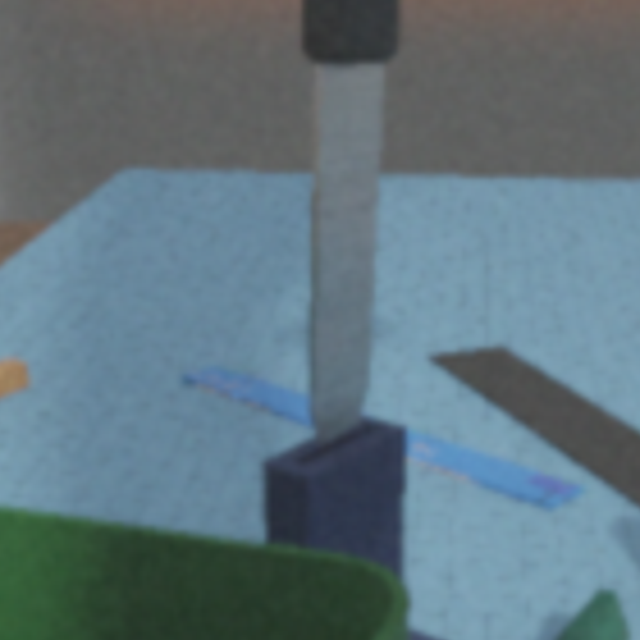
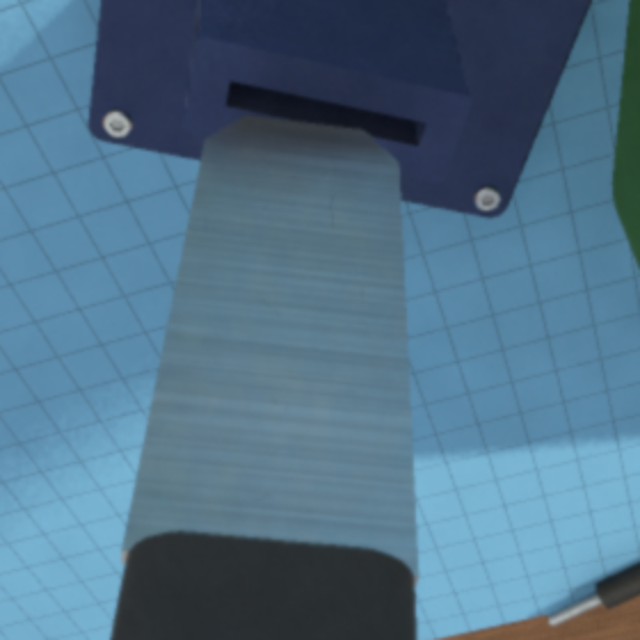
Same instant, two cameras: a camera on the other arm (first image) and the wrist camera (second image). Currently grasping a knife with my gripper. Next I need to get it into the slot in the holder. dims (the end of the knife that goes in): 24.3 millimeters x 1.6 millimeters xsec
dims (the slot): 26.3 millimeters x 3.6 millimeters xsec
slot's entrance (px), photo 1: (336, 444)
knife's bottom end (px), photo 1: (338, 433)
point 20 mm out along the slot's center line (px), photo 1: (336, 355)
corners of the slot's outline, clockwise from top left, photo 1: (292, 460), (365, 424), (378, 428), (305, 464)
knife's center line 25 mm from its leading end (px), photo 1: (342, 320)
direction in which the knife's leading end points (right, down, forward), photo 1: [-0.04, 0.89, 0.46]
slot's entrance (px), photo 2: (327, 114)
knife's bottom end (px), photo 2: (304, 125)
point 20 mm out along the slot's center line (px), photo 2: (332, 198)
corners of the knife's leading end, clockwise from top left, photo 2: (245, 115), (364, 130), (363, 135), (244, 120)
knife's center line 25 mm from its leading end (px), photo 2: (296, 231)
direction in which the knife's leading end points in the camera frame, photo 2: [0.00, -0.69, 0.72]
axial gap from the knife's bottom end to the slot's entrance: 0.12 cm
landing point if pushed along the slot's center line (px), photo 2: (304, 120)
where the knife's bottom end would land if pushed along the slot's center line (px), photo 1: (338, 438)

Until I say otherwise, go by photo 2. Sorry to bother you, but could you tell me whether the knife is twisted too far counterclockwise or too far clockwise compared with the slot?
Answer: Counterclockwise

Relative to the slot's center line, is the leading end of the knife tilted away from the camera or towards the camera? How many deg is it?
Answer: 1° away

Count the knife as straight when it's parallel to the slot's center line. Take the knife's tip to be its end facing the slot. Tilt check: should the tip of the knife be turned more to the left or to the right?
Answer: left

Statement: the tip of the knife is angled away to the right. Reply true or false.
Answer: true

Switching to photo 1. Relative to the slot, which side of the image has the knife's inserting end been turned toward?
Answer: Left
